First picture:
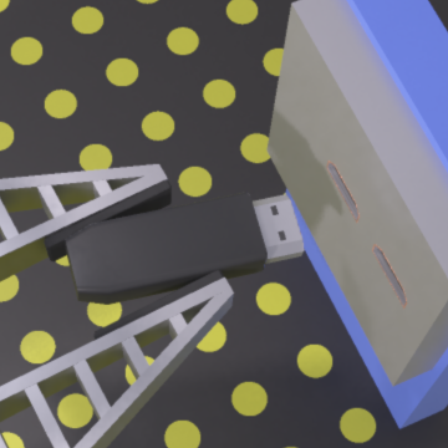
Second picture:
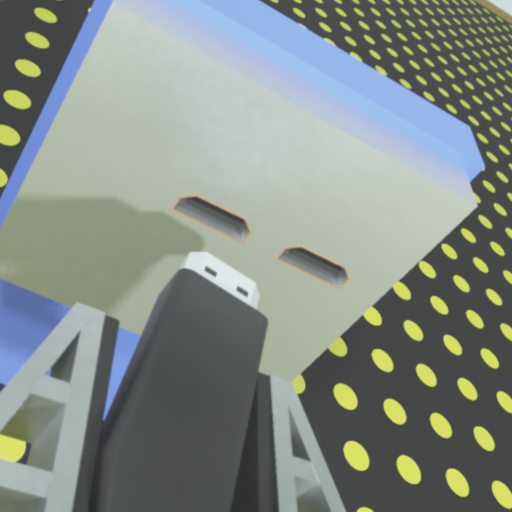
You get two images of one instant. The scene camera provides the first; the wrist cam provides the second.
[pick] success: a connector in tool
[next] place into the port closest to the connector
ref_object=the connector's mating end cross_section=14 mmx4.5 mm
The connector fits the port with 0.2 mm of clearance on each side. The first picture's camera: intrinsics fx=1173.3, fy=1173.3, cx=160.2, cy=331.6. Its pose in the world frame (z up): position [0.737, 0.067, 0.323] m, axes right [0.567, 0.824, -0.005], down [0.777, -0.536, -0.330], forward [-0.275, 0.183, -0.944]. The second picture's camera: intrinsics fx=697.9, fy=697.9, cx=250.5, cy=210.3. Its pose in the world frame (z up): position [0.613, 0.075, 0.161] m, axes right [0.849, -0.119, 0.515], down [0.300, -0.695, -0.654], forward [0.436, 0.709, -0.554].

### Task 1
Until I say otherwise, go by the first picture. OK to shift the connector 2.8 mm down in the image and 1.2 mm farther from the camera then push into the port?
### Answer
Not yet. That move goes the wrong way. Swing the connector's back end 10 deg down in the image, pivoting on its tip. Move the connector 2.8 mm up in the image and 1.2 mm farther from the camera. Then slide it straight in.

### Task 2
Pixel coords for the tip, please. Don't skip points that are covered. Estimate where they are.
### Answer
[295, 223]

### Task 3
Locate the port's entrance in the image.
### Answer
[343, 189]

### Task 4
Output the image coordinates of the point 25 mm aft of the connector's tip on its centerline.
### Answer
[185, 246]

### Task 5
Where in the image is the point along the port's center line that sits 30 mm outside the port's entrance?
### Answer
[221, 240]

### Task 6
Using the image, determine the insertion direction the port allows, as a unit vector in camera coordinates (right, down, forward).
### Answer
[0.91, -0.39, 0.13]

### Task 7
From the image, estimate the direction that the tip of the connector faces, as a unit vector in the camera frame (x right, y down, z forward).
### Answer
[0.97, -0.21, 0.13]

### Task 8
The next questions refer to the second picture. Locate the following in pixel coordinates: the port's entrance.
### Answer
[214, 216]

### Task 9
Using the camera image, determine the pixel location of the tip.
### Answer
[224, 274]

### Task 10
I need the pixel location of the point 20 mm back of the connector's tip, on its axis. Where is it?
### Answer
[198, 356]

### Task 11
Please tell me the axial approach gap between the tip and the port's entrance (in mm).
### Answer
13.5

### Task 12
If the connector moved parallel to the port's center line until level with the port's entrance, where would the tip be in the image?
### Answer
[229, 223]

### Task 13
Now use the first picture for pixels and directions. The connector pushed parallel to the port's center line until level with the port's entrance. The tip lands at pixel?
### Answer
[349, 200]

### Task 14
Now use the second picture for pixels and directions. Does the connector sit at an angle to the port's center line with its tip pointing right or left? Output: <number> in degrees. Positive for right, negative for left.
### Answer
8

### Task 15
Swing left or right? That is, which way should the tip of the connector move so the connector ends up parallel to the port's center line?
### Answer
Left
